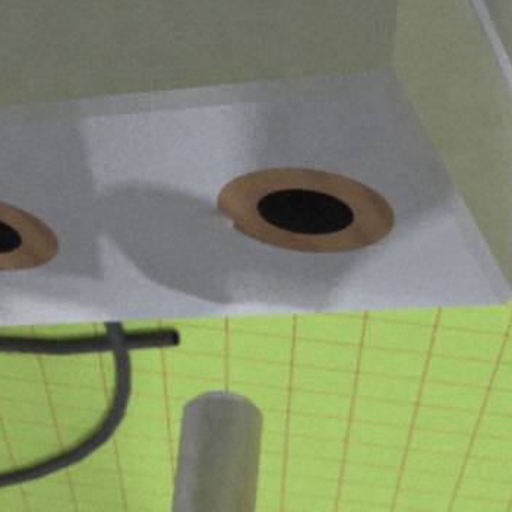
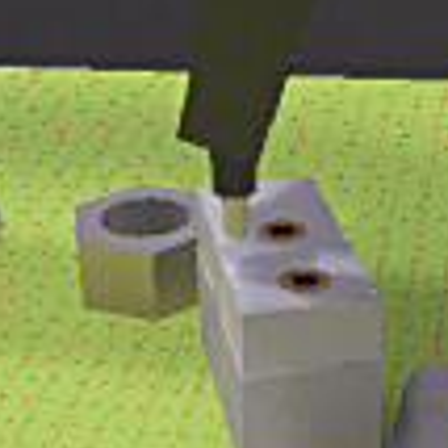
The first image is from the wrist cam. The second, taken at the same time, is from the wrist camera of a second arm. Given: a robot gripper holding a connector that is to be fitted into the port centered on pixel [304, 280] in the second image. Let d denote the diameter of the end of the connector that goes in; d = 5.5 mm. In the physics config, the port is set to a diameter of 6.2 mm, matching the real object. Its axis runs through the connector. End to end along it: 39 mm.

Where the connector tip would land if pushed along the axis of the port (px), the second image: (238, 266)
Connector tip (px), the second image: (237, 235)
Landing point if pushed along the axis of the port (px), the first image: (237, 303)
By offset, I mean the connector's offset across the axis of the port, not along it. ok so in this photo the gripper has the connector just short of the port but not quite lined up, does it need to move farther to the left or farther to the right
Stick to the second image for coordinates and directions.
farther to the right
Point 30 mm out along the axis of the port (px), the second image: (304, 147)
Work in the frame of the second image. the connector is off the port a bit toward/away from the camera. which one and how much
away, 6.9 mm
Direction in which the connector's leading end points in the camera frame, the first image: [0.09, -0.83, 0.55]
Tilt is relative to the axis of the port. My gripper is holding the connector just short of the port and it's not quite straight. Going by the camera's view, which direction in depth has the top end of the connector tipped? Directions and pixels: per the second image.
Toward the camera
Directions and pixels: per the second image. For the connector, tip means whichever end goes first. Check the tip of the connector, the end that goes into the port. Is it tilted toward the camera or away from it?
Away from it
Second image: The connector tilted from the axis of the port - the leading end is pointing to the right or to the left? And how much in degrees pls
Right, 1°
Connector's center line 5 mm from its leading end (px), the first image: (216, 473)
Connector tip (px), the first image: (224, 401)
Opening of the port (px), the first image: (305, 211)
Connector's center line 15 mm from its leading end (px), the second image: (234, 171)
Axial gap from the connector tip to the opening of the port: 7.2 mm
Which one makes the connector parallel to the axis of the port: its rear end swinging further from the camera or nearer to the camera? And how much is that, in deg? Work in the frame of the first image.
Nearer, 1°
